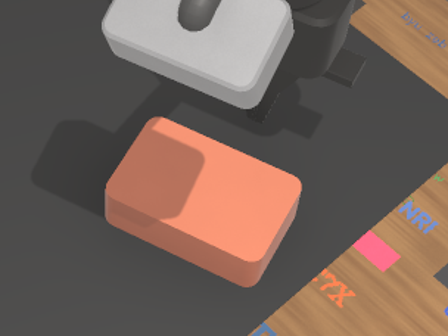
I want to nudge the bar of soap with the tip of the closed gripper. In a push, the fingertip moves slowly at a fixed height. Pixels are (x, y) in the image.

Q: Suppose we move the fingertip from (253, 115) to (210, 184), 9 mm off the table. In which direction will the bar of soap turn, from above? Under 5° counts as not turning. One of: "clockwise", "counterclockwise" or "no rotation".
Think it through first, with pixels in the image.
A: In the image, it goes mostly down.
The center of mass is at (201, 200).
The push's line passes through the center of mass.
Pushing down, through the center of mass, slides it with almost no turn.
Answer: no rotation
